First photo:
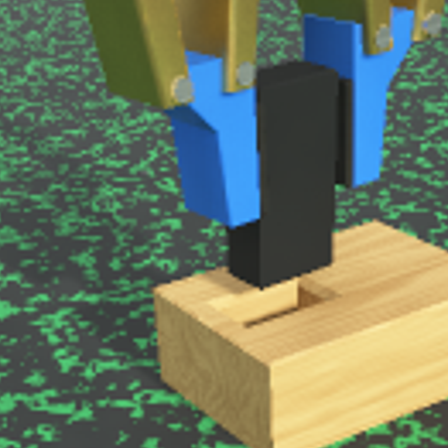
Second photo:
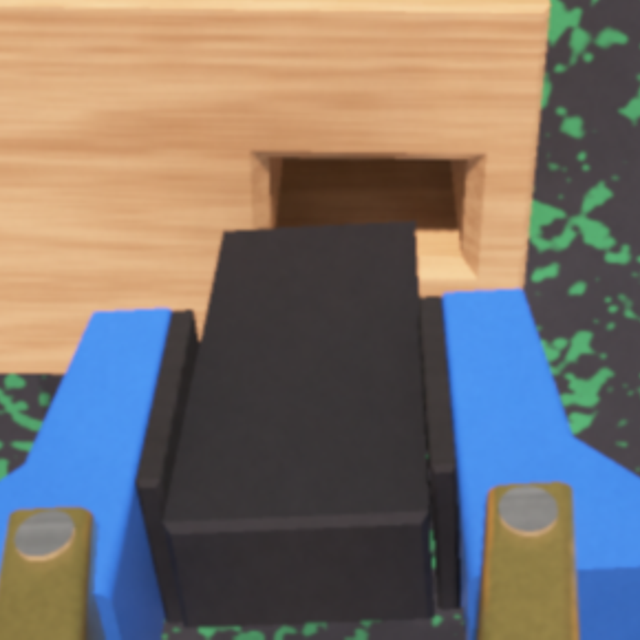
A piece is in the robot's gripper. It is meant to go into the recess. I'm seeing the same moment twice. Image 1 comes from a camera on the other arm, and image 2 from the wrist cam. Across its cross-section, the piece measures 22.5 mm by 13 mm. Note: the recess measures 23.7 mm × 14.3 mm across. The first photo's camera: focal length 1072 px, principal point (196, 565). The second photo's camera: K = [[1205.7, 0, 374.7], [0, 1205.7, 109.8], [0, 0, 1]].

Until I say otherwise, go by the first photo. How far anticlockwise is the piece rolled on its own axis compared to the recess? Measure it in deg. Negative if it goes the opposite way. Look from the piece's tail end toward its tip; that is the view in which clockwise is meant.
5
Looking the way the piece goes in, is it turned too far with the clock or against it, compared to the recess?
Against it
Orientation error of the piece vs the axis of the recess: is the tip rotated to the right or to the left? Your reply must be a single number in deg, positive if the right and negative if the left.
-1
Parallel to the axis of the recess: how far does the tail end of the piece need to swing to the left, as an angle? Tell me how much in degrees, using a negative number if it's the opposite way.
1
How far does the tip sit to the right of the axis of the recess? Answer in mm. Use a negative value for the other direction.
1.8
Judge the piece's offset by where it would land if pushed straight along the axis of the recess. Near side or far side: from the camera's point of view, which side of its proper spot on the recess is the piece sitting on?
Far side
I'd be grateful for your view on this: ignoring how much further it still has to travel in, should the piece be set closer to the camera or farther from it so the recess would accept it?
closer
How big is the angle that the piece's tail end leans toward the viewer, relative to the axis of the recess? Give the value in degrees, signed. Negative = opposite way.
1
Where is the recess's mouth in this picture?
(273, 299)
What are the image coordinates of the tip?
(280, 270)
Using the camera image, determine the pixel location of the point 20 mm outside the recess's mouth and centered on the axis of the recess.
(271, 217)
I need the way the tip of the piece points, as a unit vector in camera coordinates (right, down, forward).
[0.05, 0.78, 0.62]
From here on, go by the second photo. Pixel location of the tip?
(324, 268)
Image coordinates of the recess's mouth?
(367, 217)
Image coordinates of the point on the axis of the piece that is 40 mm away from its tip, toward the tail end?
(305, 528)
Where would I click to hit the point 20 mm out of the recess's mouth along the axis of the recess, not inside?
(367, 323)
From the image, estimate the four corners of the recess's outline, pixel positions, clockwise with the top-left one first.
(267, 165), (468, 168), (462, 266), (270, 264)
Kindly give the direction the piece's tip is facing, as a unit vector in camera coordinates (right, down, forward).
[0.00, -0.47, 0.88]
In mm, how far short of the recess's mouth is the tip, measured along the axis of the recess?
4.4 mm
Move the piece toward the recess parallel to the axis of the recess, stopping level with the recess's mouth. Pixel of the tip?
(325, 246)
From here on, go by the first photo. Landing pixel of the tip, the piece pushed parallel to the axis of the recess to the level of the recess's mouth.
(281, 287)
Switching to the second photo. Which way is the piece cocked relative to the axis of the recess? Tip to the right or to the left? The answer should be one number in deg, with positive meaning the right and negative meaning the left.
1
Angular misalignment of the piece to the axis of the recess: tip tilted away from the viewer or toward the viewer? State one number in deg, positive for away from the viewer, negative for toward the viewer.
1
